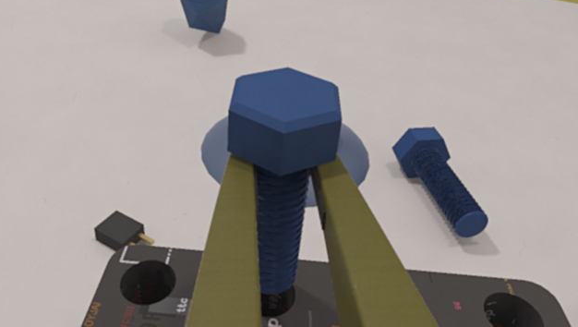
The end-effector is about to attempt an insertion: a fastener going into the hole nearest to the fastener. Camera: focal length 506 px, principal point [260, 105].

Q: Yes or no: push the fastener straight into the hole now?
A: Yes. It's lined up and straight, so guide it straight in.

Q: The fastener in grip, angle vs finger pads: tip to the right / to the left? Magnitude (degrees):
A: 2.5 degrees left

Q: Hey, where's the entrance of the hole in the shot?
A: [267, 292]

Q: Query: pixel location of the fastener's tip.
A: [269, 273]

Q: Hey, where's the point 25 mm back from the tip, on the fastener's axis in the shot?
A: [274, 223]

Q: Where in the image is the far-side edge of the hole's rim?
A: [269, 270]

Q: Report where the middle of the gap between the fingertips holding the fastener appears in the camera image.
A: [280, 144]

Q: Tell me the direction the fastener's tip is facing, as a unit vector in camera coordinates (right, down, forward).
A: [-0.05, 0.85, 0.52]

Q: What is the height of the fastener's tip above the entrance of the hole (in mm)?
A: 11

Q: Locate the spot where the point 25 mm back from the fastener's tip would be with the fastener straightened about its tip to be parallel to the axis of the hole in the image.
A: [274, 223]

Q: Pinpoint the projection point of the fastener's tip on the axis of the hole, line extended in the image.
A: [269, 273]

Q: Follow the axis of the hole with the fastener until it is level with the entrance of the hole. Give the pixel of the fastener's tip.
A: [267, 292]
